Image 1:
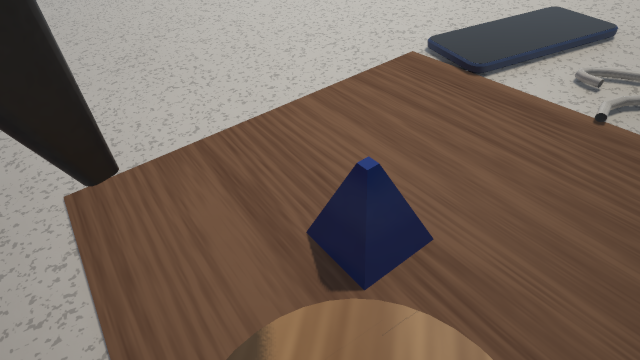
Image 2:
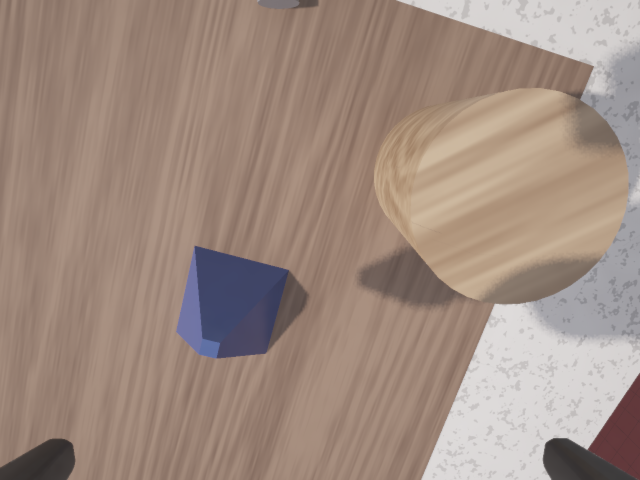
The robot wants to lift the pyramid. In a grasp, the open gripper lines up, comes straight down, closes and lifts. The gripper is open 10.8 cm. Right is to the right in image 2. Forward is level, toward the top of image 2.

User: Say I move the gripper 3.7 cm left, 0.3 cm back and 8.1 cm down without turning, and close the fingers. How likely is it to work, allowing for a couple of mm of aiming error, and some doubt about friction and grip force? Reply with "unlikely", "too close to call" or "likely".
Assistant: too close to call
